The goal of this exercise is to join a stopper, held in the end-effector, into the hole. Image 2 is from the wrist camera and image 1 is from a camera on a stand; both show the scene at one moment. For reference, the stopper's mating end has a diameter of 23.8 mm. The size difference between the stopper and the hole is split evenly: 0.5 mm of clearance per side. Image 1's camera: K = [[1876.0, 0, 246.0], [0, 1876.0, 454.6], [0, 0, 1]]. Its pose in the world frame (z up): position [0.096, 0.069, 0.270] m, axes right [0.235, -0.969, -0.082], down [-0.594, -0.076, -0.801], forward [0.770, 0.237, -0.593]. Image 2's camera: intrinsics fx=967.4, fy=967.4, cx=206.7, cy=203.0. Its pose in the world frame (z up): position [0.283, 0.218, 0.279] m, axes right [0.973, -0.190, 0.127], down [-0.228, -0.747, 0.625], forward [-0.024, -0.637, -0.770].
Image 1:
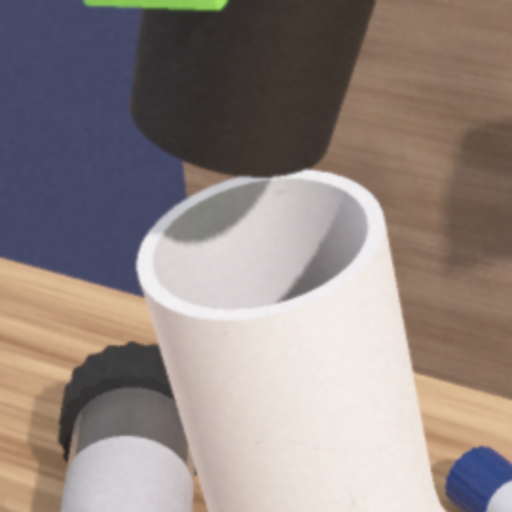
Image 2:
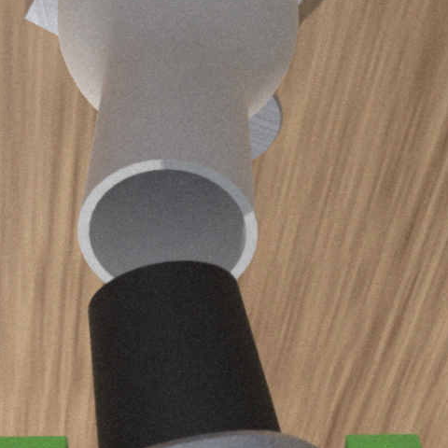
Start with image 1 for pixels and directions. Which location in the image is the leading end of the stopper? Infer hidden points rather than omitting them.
(230, 121)

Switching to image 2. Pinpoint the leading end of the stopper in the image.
(164, 301)

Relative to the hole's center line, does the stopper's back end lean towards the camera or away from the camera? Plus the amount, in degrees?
Away, 20°

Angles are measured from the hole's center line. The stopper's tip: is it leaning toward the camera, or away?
toward

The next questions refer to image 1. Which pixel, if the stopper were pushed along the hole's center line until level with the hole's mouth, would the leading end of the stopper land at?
(259, 241)

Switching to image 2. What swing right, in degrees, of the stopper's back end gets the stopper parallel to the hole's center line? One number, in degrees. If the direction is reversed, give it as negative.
-12

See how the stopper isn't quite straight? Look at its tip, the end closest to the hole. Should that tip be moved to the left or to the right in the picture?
Right

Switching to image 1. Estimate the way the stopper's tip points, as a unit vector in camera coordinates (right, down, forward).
[-0.20, 0.75, 0.63]

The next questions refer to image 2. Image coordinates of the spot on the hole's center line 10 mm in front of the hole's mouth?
(165, 275)

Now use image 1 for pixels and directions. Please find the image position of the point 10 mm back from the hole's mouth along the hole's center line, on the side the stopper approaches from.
(241, 166)

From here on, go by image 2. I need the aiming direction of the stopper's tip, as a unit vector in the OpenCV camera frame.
[-0.18, -0.81, 0.56]

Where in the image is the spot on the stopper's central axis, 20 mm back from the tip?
(188, 433)

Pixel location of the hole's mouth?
(167, 235)

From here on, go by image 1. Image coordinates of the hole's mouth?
(259, 241)

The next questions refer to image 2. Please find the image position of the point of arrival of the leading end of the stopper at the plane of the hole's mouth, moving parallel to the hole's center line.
(167, 235)

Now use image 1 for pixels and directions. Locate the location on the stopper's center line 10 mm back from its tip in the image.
(248, 37)

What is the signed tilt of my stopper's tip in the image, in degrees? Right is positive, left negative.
-23°

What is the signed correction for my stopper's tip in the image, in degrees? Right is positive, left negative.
23°
